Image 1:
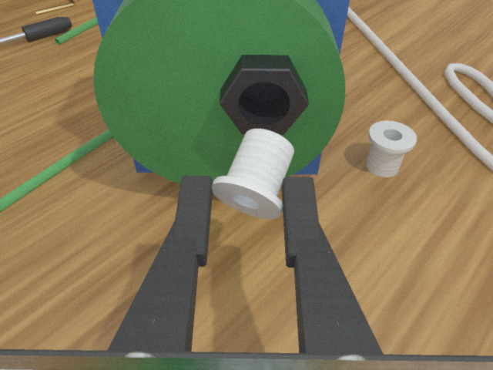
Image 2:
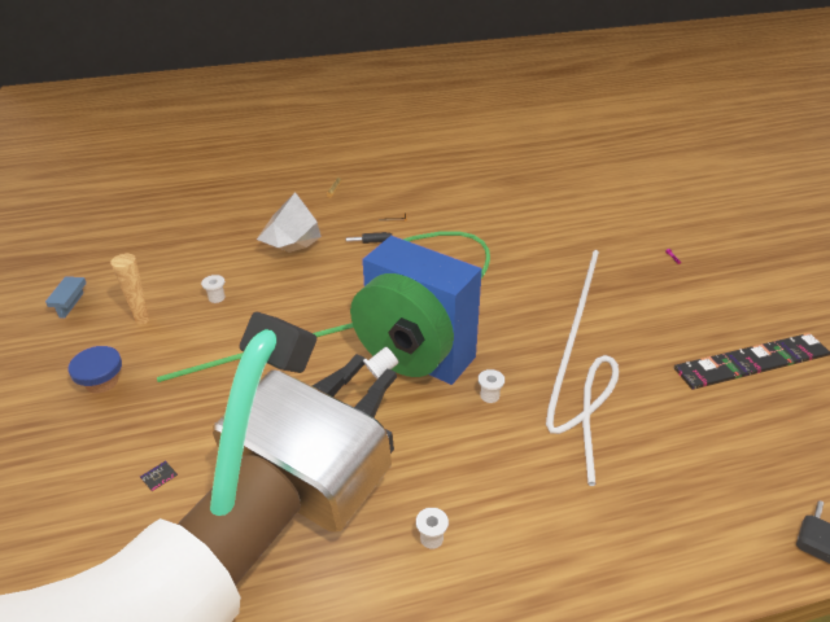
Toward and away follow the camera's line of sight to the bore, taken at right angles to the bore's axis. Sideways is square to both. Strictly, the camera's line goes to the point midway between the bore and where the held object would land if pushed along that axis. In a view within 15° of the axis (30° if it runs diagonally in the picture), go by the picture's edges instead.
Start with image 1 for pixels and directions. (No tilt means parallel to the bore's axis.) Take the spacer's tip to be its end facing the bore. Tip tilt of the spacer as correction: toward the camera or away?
As correction, the tip should be tilted 20° away from the camera.
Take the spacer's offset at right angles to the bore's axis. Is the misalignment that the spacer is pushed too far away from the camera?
Yes
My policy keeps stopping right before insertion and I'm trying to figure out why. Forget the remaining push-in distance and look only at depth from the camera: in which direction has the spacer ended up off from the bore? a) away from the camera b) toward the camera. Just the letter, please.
a
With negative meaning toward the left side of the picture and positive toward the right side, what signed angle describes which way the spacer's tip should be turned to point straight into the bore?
-22°
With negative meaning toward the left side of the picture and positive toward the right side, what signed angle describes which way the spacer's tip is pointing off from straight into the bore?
+22°
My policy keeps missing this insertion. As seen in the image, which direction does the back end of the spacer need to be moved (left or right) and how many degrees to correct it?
Right, 22 degrees
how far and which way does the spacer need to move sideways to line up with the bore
1.1 mm left
